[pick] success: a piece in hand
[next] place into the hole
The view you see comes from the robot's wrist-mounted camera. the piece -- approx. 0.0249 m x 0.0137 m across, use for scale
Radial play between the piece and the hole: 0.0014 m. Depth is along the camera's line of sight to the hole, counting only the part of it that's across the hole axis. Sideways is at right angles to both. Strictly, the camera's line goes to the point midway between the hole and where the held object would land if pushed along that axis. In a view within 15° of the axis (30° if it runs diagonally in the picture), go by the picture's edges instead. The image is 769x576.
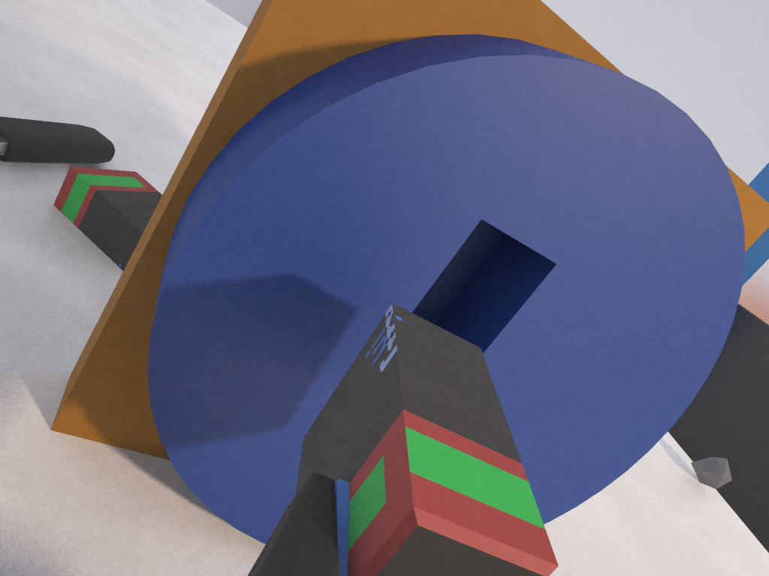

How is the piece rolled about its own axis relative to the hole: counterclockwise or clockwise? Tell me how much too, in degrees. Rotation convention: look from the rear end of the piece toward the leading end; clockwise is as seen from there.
3.0° counterclockwise
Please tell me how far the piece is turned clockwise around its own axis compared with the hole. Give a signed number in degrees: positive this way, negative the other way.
-3.0
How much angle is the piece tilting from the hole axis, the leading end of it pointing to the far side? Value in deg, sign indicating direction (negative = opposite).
9.9
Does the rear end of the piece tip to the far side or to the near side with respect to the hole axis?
Near side
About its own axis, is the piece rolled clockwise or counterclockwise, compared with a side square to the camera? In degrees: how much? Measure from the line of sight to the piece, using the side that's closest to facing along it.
33.9° clockwise
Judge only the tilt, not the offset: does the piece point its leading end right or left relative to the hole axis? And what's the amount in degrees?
7.7° right
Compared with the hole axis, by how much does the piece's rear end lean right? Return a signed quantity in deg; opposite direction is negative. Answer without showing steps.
-7.7
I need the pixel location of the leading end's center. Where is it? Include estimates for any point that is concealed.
[388, 391]
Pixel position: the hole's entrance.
[467, 310]
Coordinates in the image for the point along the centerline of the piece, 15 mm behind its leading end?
[394, 468]
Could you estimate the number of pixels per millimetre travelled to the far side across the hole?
4.8
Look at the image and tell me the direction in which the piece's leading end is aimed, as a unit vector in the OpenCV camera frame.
[-0.04, -0.43, 0.90]
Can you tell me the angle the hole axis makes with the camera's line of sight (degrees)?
39.8
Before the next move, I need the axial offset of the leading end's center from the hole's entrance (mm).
13
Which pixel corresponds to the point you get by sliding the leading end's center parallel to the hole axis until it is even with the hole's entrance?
[369, 336]
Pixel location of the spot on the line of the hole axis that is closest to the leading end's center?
[498, 360]
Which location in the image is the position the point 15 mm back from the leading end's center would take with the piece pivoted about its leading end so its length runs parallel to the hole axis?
[418, 475]
